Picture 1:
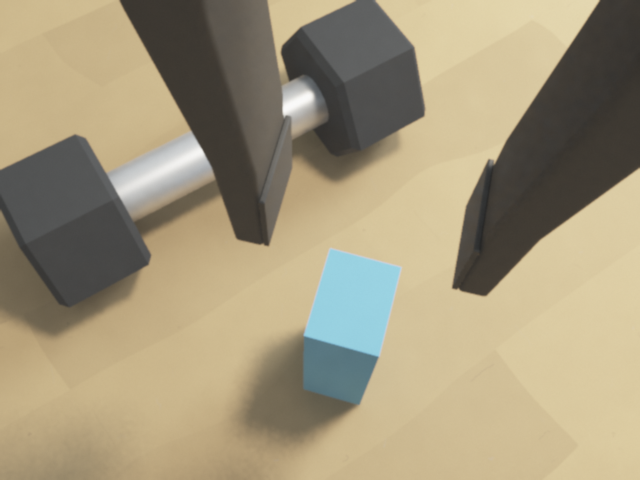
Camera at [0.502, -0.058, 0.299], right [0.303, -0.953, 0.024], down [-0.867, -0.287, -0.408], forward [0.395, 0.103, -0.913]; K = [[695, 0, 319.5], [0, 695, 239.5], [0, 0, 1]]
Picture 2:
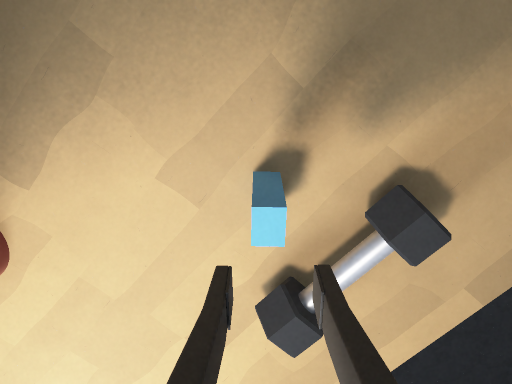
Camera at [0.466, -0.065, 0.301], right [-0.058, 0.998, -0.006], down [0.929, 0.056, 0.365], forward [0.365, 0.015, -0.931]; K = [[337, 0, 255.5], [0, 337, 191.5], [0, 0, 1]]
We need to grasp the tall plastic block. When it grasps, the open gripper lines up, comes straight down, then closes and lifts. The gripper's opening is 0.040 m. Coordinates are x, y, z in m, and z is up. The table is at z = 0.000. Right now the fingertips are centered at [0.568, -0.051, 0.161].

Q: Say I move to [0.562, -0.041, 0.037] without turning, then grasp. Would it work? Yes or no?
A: No

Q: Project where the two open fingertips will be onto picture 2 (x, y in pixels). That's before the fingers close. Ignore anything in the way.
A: [255, 185] and [303, 184]
